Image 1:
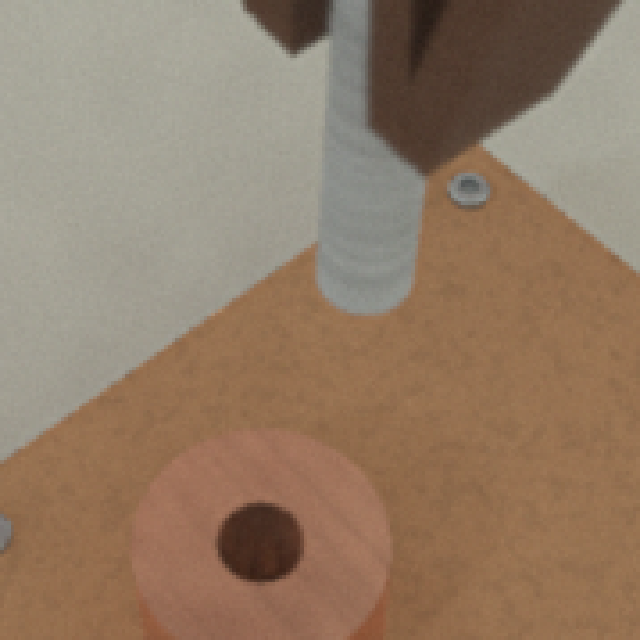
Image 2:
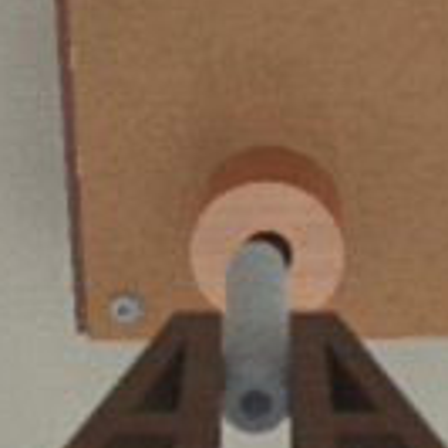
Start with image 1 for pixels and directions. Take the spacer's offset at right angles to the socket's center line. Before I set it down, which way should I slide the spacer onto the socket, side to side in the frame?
Left

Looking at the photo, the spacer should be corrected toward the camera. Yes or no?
Yes

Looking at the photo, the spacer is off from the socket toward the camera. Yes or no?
No

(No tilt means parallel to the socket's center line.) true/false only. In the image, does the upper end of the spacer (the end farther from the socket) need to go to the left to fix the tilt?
true

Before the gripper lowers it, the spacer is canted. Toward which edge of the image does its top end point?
Right

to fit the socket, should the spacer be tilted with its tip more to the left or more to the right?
right
